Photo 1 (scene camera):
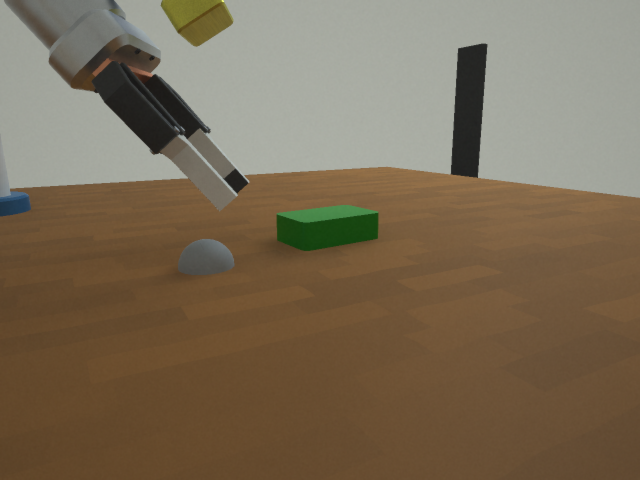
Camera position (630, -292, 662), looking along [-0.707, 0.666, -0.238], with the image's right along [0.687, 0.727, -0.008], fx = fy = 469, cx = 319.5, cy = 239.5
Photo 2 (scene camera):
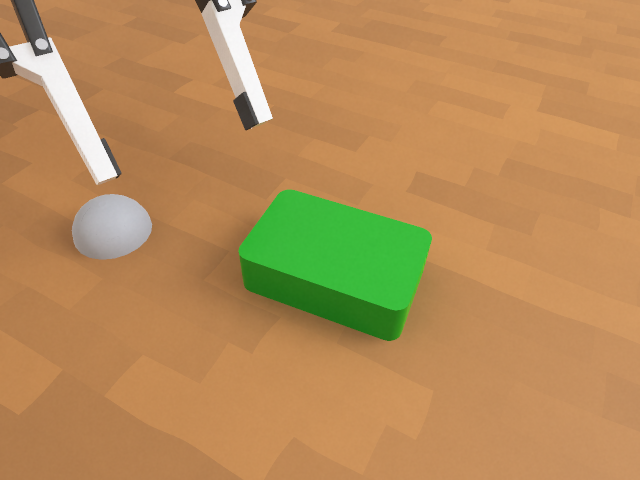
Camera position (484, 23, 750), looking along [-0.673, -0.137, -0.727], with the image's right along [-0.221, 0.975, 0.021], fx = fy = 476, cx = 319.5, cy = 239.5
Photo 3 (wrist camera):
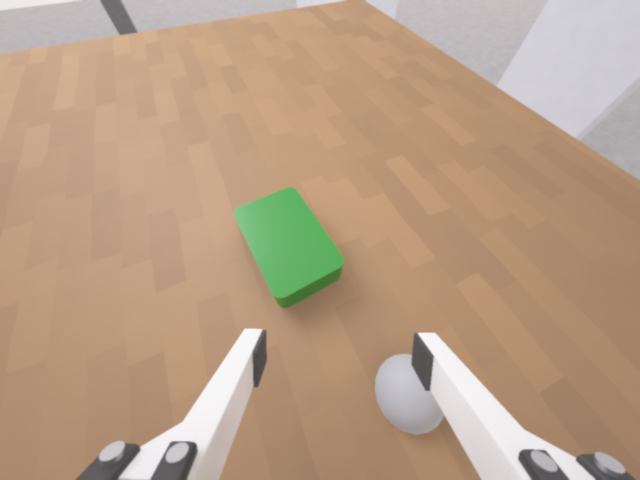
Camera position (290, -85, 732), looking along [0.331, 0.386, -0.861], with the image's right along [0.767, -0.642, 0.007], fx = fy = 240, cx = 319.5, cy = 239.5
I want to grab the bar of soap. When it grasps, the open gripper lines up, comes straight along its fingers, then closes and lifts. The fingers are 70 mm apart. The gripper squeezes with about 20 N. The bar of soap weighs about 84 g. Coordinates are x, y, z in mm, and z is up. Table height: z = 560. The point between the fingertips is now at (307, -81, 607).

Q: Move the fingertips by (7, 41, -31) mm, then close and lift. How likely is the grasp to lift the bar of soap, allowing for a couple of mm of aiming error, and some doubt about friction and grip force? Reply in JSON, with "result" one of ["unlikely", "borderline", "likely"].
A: {"result": "unlikely"}

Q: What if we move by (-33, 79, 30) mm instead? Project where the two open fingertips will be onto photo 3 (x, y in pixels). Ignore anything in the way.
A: (96, 243) and (250, 247)

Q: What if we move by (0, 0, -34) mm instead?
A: (277, 352) and (393, 355)
